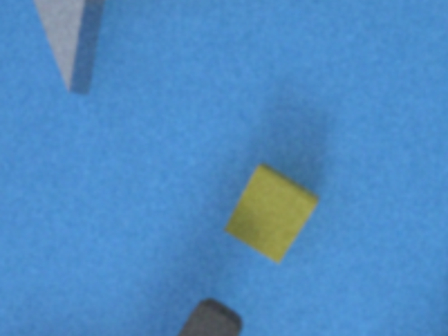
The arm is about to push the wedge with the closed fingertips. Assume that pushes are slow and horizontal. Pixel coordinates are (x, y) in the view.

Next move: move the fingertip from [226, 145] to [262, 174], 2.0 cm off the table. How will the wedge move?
It slides, and turns clockwise by about 15° (seen from above).

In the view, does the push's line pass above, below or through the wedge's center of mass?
Above it
